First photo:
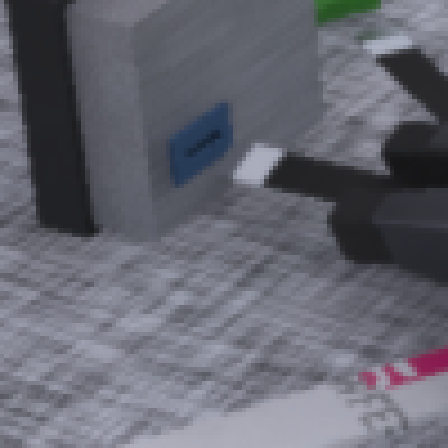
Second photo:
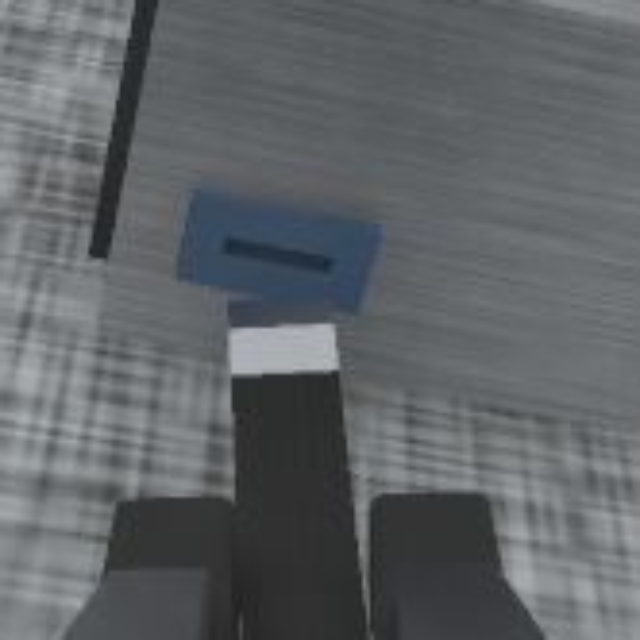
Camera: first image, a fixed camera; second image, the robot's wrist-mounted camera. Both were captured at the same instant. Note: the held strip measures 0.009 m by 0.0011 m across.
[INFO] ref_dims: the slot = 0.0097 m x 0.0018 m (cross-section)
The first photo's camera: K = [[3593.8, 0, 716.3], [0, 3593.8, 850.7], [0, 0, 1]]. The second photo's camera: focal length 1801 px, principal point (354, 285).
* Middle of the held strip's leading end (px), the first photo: (225, 158)
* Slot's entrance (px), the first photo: (204, 145)
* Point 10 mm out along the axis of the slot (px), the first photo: (249, 157)
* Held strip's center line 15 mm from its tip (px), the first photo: (298, 174)
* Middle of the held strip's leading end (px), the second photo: (279, 302)
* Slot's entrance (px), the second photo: (277, 257)
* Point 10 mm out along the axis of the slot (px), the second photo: (272, 325)
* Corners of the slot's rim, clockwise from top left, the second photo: (226, 239), (332, 260), (328, 276), (222, 255)
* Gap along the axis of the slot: 3.8 mm
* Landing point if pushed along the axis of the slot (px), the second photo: (281, 277)
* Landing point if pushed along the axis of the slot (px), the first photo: (207, 153)
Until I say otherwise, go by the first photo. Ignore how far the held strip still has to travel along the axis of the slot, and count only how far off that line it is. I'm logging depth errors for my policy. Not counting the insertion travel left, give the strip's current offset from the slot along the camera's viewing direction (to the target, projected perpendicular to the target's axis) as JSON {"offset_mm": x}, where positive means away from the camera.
{"offset_mm": 1.8}
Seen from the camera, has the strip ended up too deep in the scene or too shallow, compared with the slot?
Too deep
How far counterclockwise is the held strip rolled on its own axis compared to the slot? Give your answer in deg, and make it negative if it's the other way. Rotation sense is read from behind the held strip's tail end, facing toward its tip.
14
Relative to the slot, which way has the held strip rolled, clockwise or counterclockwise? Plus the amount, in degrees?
14° counterclockwise
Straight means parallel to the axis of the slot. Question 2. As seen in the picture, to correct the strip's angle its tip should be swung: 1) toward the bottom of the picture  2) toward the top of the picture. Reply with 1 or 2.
2
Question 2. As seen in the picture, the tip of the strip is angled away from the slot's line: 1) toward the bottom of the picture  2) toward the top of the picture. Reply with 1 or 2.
1
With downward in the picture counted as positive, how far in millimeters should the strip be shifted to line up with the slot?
-1.3 mm
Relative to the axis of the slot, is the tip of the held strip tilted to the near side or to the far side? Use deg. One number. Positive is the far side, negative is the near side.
-5
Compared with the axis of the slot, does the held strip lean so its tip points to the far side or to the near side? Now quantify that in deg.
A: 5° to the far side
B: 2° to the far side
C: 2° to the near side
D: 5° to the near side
D
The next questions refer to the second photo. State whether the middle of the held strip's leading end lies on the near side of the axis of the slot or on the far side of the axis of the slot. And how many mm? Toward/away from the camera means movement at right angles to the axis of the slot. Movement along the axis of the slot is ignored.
2.2 mm to the far side
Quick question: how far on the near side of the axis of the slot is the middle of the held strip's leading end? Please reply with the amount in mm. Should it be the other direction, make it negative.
-2.2
